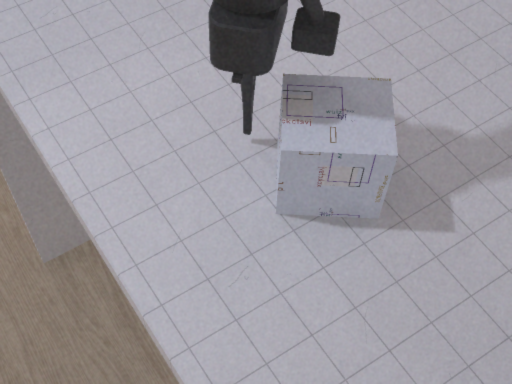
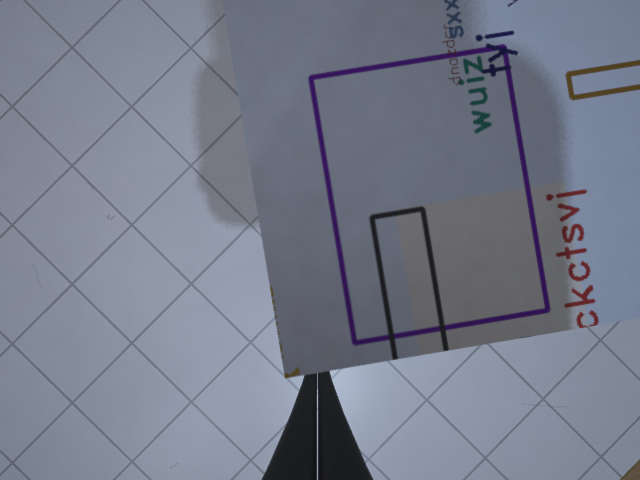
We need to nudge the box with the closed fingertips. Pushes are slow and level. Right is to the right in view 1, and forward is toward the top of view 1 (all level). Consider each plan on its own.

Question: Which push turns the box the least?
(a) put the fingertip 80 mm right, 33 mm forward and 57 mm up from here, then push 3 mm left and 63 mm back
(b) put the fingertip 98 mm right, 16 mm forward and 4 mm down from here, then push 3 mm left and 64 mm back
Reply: (a)

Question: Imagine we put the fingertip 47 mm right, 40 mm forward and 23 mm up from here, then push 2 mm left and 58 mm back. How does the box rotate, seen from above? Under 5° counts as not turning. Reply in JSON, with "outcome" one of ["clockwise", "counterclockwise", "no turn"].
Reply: {"outcome": "counterclockwise"}

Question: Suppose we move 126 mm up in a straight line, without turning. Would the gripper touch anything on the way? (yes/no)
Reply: no

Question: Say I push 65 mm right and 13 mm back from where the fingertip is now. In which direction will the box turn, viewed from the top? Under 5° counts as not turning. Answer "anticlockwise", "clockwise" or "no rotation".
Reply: clockwise

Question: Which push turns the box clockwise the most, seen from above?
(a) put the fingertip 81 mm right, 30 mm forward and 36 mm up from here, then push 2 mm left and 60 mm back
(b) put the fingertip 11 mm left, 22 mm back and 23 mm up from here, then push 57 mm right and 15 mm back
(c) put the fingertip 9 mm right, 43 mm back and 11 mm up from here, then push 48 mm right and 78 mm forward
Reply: (c)

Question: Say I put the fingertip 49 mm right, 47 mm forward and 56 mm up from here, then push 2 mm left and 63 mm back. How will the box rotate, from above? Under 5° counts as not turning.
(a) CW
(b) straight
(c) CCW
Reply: c
